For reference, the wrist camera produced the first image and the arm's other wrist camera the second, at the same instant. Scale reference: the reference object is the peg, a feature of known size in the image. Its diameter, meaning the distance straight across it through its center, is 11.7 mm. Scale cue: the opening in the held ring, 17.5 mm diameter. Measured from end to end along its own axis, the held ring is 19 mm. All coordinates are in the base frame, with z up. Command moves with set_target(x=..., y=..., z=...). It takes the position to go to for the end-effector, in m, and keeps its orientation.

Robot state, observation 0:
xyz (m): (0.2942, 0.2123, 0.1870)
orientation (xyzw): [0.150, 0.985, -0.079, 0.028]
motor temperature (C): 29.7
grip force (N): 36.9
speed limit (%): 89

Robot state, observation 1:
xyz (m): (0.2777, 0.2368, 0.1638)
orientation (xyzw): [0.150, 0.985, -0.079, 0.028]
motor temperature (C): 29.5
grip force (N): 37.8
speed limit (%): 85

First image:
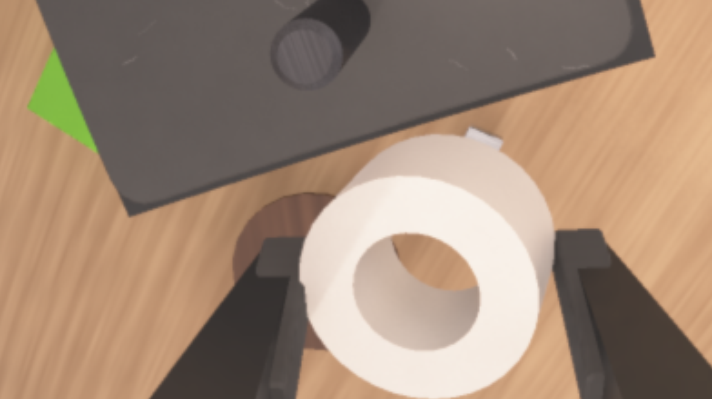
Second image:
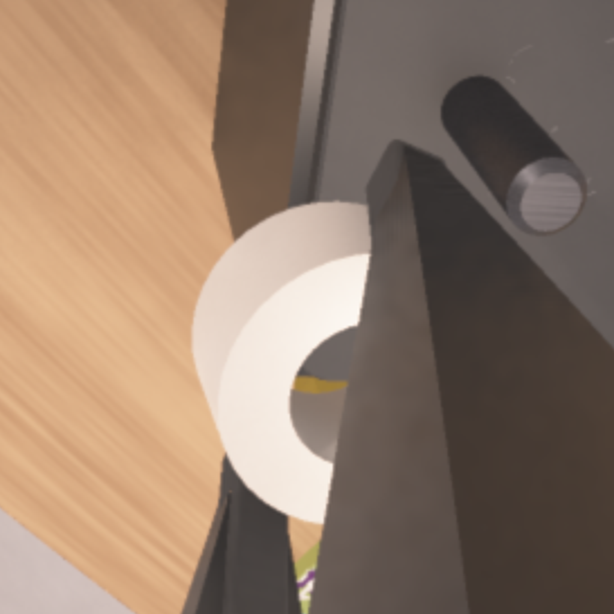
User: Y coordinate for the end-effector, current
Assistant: 0.2368 m
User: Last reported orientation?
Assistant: [0.150, 0.985, -0.079, 0.028]
